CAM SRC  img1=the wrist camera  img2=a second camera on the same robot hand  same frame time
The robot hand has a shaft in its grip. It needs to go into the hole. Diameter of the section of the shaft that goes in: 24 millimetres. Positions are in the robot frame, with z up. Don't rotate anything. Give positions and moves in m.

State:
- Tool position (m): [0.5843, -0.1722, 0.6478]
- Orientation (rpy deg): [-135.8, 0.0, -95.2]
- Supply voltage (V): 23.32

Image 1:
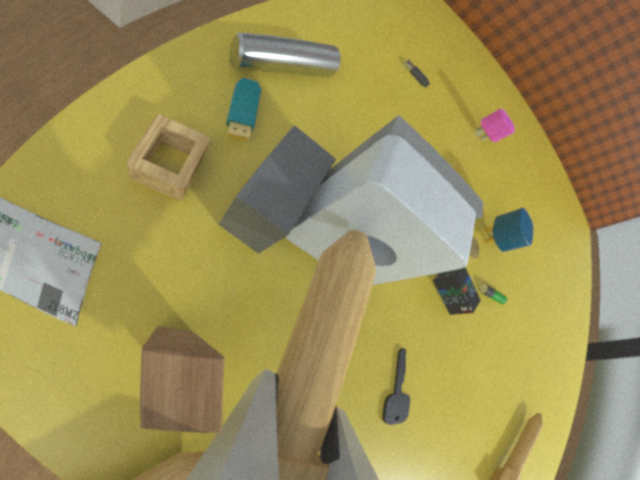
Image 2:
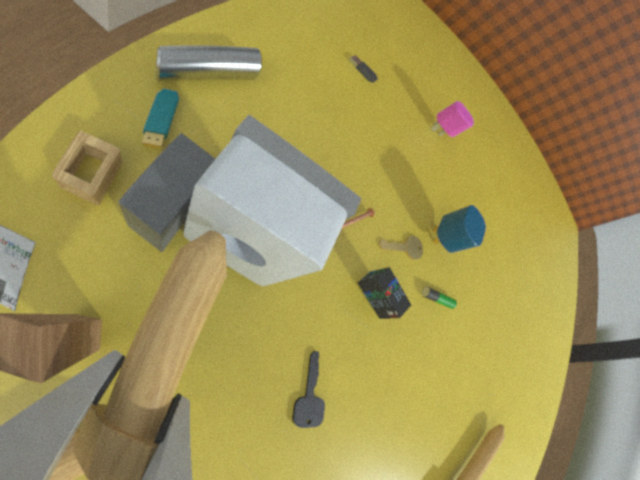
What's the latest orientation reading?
[-135.8, 0.0, -95.2]
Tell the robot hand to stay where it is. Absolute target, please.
[0.5843, -0.1722, 0.6478]
